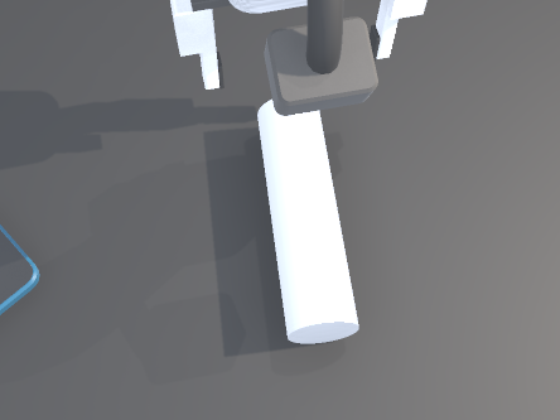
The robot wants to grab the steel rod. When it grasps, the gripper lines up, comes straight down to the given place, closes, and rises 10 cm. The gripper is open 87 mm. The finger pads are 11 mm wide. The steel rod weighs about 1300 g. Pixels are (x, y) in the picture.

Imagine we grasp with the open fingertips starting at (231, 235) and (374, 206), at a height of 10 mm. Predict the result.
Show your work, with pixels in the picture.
Way in: clear.
The fingers overlap it by 29 mm from their tips.
Width at the pads: 39 mm
Once gripped, the pads press on it about 5° from head-on.
Weight: about 1300 g
Center of mass: (304, 214), 1 mm horizontally from the middle of where it's gripped
The pads can hold that.
Answer: It's held firmly, and lifts cleanly.
